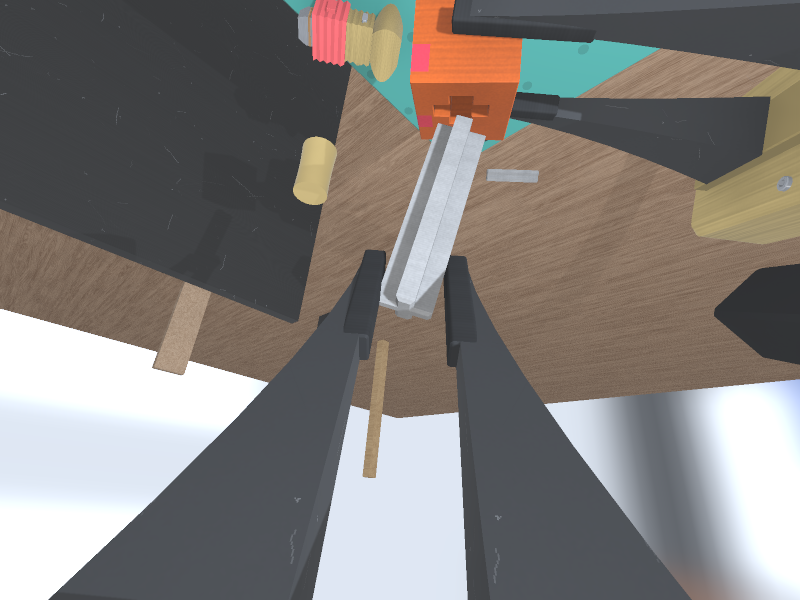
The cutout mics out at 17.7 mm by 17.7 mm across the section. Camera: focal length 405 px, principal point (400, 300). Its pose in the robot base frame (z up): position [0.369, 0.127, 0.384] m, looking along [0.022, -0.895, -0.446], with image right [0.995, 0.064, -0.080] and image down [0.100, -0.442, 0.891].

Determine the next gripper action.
Tilt the grasped piece's back end 11° right and 19° away from the camera, pivoting on its tip. Twist it 6° counterclockwise, as seen from its back end. Shift the grasped piece 4.0 mm away from the camera. Then slide it straight in.
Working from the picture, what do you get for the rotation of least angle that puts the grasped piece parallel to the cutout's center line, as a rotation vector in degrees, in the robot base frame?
[17, 13, 5]
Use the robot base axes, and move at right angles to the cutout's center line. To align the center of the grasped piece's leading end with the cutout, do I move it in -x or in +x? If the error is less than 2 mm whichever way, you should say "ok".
ok
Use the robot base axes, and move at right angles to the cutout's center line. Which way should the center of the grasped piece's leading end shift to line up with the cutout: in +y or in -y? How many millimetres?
-y, 3.7 mm
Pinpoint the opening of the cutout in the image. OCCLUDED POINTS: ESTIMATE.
(460, 111)
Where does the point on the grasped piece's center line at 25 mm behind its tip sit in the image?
(440, 197)
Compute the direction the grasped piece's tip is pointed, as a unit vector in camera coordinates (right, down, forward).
[0.30, -0.90, 0.32]
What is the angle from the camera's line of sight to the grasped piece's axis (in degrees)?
48°
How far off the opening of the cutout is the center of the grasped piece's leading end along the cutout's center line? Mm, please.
9.1 mm
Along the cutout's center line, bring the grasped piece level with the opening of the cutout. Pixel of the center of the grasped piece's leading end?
(463, 104)
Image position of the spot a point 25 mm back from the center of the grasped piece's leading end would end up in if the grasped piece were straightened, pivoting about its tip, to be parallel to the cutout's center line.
(455, 210)
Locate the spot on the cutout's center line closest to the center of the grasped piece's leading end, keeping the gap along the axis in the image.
(458, 138)
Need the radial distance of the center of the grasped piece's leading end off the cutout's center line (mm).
4.0 mm
